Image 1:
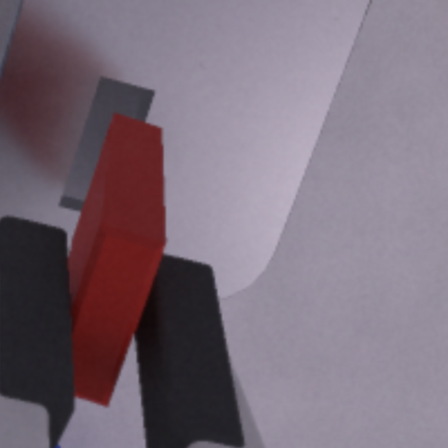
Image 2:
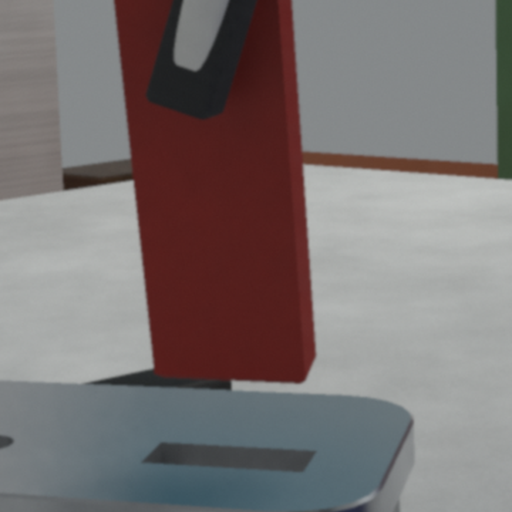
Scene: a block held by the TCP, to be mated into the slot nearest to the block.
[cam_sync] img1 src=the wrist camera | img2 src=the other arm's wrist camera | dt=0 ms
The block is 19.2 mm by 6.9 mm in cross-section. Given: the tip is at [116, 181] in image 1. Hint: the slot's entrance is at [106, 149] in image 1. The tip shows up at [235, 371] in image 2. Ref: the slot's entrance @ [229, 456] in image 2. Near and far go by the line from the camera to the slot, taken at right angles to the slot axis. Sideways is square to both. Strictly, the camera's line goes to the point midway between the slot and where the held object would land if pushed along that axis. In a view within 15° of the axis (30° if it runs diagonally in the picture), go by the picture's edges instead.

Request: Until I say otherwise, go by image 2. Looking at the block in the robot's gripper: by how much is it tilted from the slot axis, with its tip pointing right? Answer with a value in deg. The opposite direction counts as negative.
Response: 3

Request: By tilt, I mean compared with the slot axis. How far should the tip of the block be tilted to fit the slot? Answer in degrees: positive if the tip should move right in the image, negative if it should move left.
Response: -3°

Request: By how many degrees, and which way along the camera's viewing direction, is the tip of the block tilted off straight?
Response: 12° away from the camera

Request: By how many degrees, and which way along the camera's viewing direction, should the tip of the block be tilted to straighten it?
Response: 12° toward the camera

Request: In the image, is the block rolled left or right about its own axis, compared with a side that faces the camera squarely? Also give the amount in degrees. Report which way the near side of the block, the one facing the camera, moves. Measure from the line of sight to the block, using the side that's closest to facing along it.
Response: left, 16°

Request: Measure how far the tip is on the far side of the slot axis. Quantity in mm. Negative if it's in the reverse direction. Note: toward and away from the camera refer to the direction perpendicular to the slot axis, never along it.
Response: -0.4

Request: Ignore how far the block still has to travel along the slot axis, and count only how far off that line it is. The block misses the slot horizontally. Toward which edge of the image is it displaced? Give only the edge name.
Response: right

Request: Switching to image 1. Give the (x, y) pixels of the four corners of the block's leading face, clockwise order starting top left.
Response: [118, 118], [154, 130], [115, 243], [80, 232]

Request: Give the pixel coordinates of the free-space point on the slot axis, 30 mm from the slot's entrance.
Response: [146, 221]

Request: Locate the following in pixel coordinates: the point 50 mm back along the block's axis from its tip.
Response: [104, 317]

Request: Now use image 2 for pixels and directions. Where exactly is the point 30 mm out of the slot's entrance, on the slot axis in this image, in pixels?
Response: [220, 222]

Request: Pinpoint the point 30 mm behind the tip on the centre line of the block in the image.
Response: [215, 143]

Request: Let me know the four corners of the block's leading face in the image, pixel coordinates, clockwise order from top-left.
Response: [175, 359], [308, 364], [300, 383], [163, 377]

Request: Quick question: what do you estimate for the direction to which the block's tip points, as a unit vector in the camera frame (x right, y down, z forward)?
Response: [0.10, 0.94, 0.32]

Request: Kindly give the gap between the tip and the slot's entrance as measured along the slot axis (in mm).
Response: 11.2 mm

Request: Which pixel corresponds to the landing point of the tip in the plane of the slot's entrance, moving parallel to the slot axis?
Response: [239, 457]

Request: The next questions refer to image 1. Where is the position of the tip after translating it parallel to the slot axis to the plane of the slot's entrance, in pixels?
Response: [103, 157]
